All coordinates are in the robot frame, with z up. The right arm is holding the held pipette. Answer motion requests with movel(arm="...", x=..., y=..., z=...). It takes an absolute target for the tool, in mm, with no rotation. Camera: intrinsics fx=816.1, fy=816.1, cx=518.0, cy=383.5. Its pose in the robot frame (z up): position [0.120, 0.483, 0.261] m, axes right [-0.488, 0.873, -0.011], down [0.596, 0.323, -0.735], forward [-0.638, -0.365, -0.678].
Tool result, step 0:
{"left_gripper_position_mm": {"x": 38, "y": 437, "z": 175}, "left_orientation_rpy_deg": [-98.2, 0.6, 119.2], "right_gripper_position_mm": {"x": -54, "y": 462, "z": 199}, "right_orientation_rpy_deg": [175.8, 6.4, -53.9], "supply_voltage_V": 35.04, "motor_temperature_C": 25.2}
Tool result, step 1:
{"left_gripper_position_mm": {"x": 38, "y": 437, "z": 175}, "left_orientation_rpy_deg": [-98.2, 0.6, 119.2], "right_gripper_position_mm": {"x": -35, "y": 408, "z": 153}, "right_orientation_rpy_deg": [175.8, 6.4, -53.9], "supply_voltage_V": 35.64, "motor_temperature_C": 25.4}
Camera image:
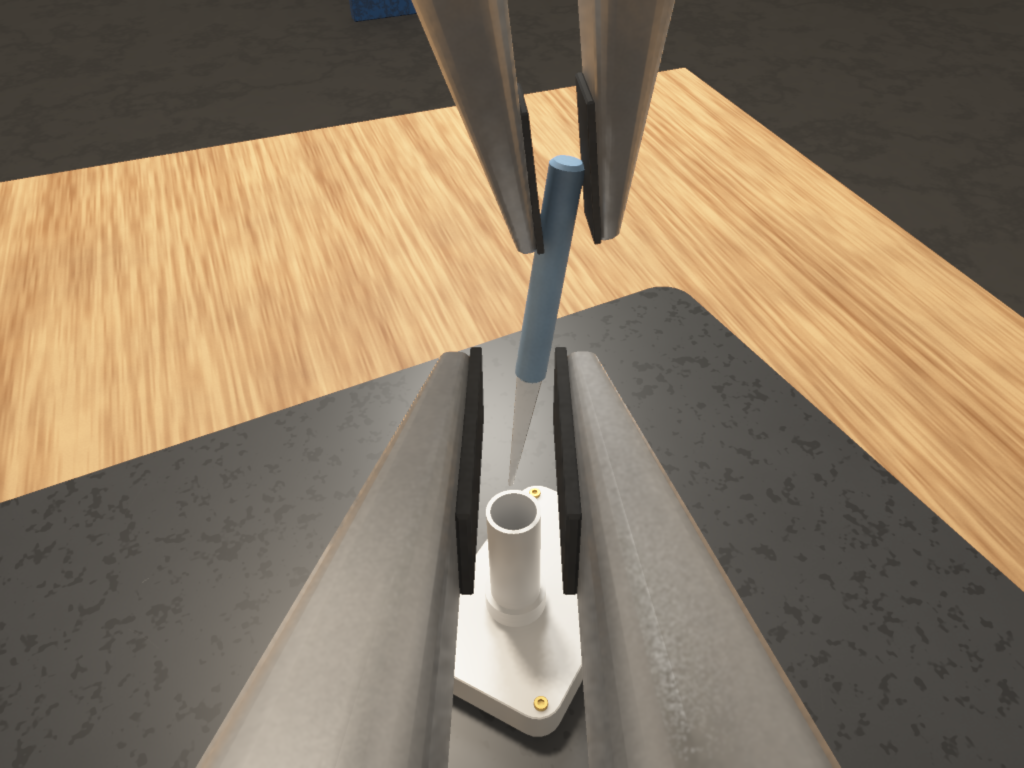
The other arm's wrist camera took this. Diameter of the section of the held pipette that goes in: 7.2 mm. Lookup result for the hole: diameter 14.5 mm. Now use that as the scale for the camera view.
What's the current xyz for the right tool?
{"x": -35, "y": 408, "z": 153}
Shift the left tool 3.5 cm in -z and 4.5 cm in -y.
movel(arm="left", x=38, y=392, z=140)
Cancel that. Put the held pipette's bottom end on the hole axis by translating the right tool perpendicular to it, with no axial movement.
movel(arm="right", x=-32, y=411, z=153)
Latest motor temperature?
25.4 C
